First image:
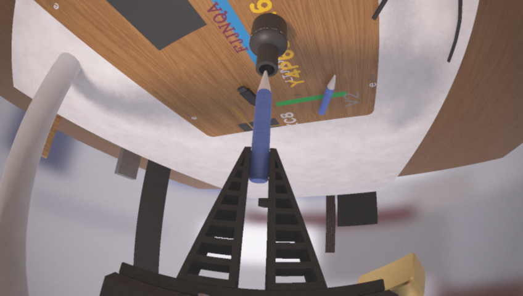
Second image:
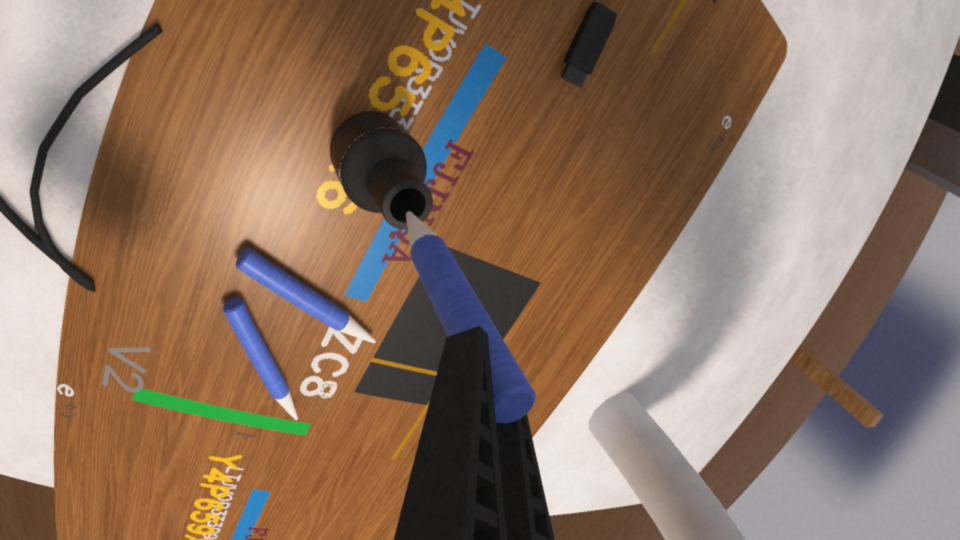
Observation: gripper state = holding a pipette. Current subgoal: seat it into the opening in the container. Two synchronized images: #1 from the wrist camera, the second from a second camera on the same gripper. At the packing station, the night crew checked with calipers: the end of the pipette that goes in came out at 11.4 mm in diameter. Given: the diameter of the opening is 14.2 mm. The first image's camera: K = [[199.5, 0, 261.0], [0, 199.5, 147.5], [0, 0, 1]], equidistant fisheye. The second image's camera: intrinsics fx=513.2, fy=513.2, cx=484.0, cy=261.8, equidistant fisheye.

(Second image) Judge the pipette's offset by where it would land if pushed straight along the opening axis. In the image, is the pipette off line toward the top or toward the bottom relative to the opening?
Toward the bottom
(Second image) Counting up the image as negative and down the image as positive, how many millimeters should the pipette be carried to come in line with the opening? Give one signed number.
-1.6 mm
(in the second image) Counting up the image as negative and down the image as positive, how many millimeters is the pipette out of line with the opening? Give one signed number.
+1.6 mm
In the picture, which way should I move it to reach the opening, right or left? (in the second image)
right
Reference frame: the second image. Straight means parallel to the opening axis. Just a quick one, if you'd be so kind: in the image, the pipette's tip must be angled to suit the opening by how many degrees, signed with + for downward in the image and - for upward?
+2°
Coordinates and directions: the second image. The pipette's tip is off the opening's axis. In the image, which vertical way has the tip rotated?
Up
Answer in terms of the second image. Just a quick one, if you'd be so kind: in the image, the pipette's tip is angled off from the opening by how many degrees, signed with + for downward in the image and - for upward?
-2°
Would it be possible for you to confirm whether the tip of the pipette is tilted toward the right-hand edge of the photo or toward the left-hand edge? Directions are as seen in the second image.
It is tilted toward the right-hand edge.
